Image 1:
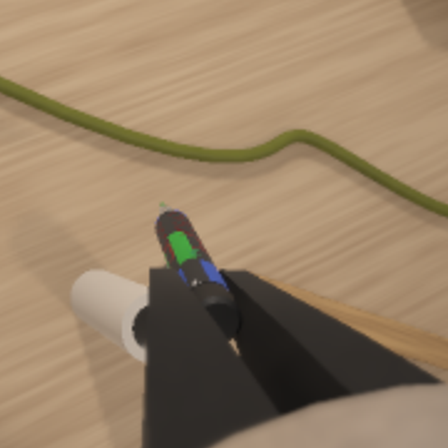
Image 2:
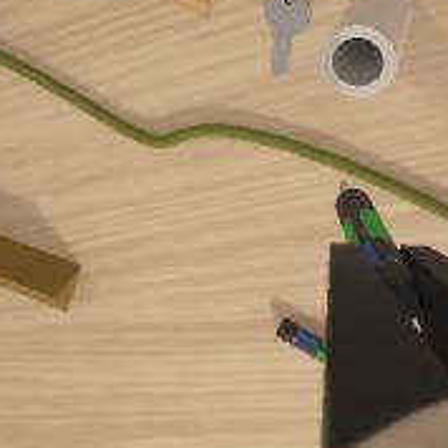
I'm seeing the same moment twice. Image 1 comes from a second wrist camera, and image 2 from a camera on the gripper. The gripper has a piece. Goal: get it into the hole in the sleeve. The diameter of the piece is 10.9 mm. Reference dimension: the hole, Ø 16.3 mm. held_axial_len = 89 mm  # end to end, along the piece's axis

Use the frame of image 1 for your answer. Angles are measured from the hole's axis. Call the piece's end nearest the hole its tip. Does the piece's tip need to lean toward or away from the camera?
It needs to lean toward the camera.
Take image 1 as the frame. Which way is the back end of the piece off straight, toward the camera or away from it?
Toward the camera, by 11°.
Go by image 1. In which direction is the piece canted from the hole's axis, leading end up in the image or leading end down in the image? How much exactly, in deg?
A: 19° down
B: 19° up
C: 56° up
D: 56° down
B
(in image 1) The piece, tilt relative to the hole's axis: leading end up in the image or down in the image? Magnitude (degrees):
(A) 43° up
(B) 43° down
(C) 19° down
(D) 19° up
D
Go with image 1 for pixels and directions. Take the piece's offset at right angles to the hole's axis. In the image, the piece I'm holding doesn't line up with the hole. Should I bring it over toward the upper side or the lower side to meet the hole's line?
lower
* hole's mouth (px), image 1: (154, 327)
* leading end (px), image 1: (162, 204)
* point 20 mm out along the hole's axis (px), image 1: (179, 340)
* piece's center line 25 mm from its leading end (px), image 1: (172, 226)
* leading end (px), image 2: (342, 181)
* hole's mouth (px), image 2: (357, 62)
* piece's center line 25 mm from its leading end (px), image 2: (352, 205)
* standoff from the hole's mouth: 3.1 mm
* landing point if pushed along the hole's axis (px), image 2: (343, 177)
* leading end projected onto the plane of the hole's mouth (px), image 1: (158, 204)
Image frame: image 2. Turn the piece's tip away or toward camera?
toward
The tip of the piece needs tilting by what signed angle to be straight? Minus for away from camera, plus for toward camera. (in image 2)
+19°
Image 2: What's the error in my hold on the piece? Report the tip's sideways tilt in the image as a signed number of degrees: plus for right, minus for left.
-11°
